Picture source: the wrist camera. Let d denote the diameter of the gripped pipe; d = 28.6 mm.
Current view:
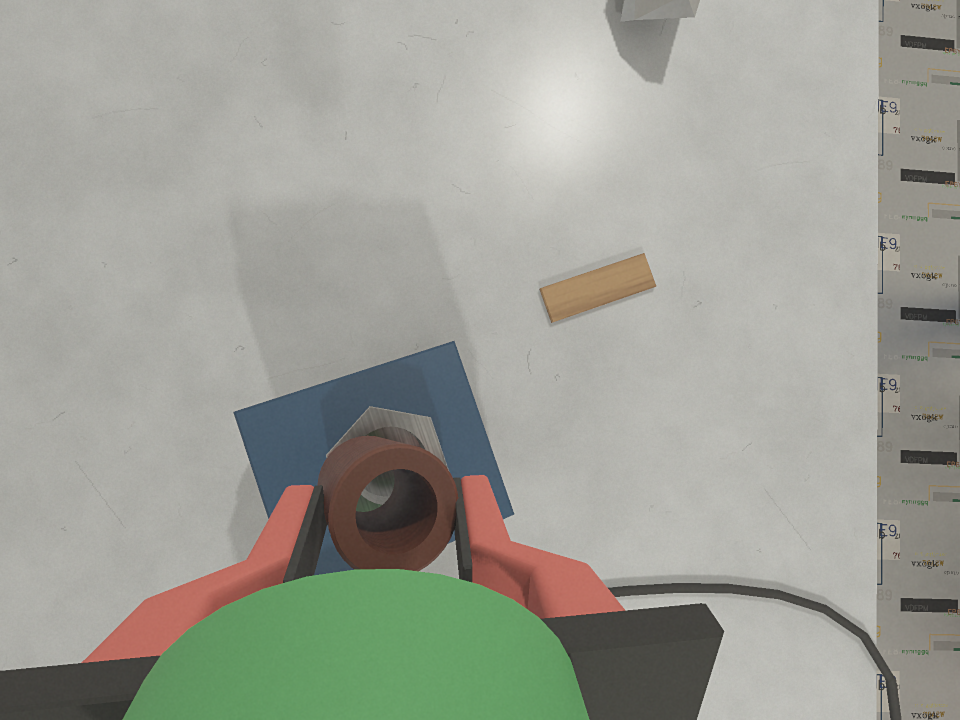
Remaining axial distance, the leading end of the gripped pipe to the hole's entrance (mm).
Can't tell exactly when looking along the axis: probably 29 to 49 mm. A side view would help.
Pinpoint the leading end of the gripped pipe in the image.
(366, 482)
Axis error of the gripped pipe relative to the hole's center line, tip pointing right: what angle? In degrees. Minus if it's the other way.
-8.6
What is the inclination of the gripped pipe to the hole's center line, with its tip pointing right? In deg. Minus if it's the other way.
-8.6
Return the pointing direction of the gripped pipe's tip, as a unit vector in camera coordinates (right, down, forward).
[-0.38, 0.11, 0.92]
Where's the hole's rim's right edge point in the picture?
(428, 464)
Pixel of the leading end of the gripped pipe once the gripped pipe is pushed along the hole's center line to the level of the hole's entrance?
(366, 466)
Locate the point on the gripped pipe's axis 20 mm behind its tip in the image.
(376, 491)
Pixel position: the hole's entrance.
(389, 465)
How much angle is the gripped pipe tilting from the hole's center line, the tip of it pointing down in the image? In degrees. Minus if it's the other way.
+0.3
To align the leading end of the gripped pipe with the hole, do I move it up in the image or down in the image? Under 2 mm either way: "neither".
neither
